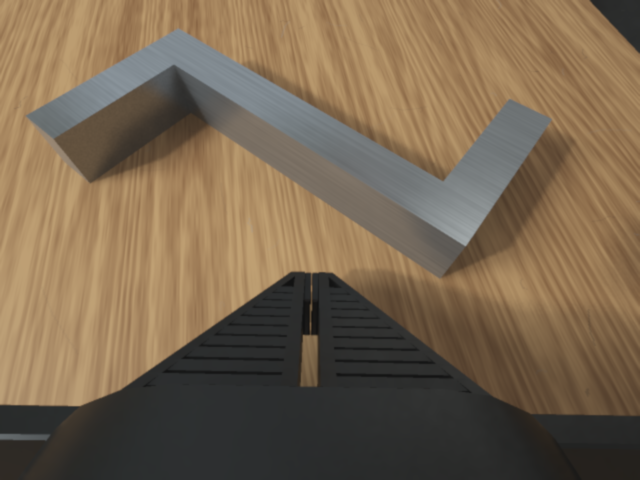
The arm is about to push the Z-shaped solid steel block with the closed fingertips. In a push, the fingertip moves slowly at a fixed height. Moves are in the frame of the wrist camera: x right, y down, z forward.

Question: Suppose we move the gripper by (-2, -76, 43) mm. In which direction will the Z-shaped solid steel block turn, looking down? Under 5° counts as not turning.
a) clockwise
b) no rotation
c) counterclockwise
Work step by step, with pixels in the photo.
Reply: The push goes from (311, 288) to (309, 92).
In the photo, it goes mostly up.
The center of mass is at (296, 141).
The push's line passes right of the center of mass.
Pushing up, right of the center of mass, turns it counterclockwise.
Answer: c
